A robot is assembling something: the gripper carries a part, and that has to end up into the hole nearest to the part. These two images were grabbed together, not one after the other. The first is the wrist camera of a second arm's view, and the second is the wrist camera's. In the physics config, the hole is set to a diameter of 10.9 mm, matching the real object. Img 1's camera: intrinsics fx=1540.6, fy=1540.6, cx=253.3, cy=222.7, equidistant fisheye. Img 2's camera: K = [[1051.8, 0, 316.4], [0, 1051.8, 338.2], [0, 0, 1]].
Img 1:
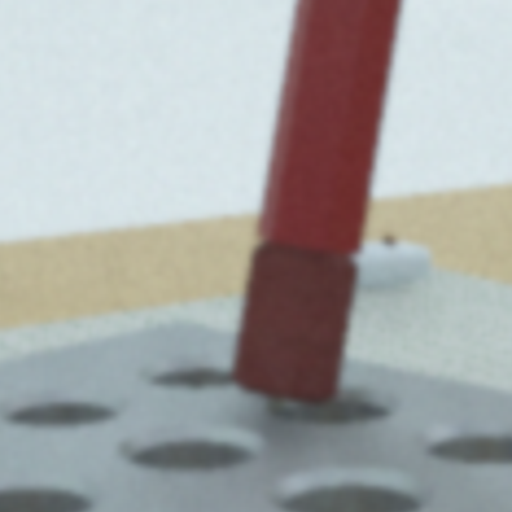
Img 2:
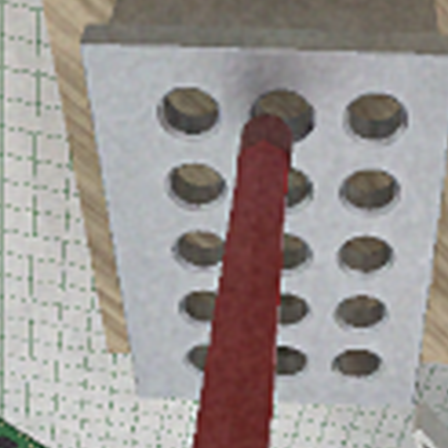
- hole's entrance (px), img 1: (333, 404)
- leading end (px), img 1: (282, 395)
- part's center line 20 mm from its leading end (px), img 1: (318, 184)
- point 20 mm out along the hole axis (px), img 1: (332, 193)
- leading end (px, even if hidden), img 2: (267, 136)
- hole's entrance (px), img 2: (282, 118)
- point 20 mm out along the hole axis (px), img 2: (277, 182)
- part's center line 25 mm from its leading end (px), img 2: (261, 191)
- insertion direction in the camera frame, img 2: [0.03, -0.73, 0.68]
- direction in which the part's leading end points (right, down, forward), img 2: [0.00, -0.55, 0.84]
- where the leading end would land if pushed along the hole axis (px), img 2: (267, 133)
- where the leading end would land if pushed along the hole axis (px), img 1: (282, 406)
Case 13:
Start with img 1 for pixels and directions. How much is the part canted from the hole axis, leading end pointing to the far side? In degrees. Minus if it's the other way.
-9
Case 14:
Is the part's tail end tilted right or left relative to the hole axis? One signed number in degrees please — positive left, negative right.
-10
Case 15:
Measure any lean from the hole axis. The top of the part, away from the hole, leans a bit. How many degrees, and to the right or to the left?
10° to the right
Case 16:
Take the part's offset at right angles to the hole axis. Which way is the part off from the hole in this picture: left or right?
left
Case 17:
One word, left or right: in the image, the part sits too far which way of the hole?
left
